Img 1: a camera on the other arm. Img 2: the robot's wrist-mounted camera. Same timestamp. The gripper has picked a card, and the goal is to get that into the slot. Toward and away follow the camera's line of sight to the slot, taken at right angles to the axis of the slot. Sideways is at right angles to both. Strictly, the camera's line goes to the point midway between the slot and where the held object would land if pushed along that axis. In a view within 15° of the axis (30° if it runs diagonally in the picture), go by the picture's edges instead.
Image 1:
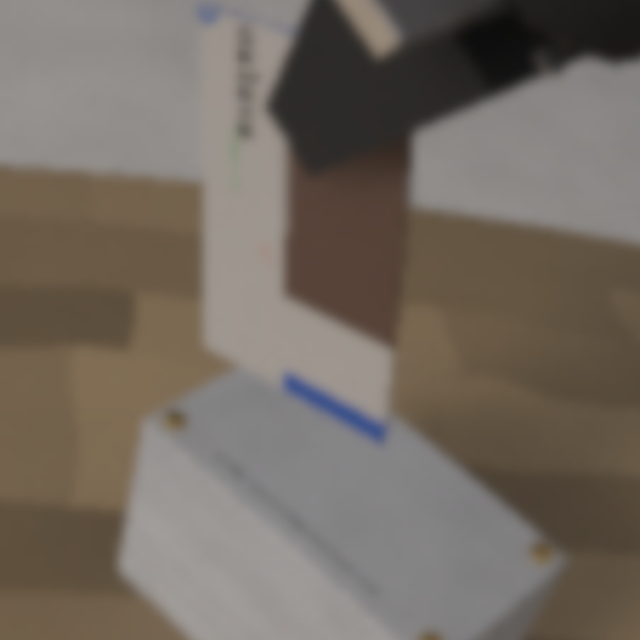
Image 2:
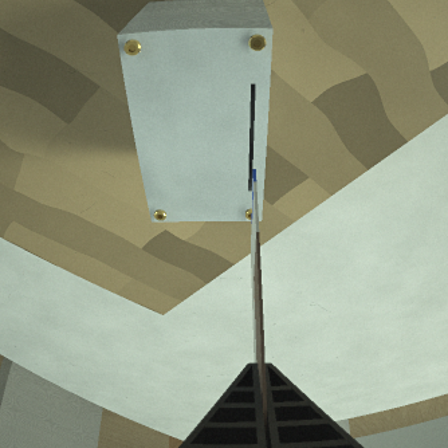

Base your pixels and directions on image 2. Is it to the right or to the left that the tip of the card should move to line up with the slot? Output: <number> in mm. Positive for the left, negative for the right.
-1.2

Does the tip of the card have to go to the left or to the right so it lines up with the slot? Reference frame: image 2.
Right

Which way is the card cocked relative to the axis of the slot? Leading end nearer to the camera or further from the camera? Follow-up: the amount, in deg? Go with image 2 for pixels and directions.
Nearer, 11.4°

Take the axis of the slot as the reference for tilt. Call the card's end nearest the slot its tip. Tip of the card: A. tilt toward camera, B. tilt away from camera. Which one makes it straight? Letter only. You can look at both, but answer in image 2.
B

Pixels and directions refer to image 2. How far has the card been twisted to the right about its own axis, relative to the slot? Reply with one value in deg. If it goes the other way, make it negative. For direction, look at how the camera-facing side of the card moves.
-1.0

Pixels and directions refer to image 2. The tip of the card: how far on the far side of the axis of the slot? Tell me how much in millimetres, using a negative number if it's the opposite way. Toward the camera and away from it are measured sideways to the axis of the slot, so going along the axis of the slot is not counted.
11.8

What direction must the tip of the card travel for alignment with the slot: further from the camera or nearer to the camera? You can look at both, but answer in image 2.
Nearer
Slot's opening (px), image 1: (296, 522)
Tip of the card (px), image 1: (290, 392)
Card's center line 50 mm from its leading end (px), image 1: (299, 196)
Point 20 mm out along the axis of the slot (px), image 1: (314, 466)
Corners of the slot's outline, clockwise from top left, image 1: (216, 457), (221, 454), (379, 591), (374, 595)
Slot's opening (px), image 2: (251, 142)
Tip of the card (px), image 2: (252, 216)
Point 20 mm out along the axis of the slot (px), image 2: (253, 169)
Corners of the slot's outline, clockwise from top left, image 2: (250, 85), (255, 85), (252, 190), (248, 190)
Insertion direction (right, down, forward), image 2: [-0.01, -0.77, 0.64]
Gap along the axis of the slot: 34.2 mm
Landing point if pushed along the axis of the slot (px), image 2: (250, 164)
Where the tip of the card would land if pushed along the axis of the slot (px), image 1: (262, 492)

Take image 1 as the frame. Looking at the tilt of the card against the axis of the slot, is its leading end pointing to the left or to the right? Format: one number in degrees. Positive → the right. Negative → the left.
10.0

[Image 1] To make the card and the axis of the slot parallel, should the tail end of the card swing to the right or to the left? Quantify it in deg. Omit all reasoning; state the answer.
Right, 10.0°

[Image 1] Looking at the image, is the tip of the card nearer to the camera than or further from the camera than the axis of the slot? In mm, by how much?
Further, 6.4 mm

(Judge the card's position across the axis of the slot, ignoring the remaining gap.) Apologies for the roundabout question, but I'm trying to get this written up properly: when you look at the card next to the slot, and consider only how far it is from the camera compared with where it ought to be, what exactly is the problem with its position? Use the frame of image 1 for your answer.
It's too far from the camera

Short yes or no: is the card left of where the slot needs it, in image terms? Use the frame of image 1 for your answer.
Yes
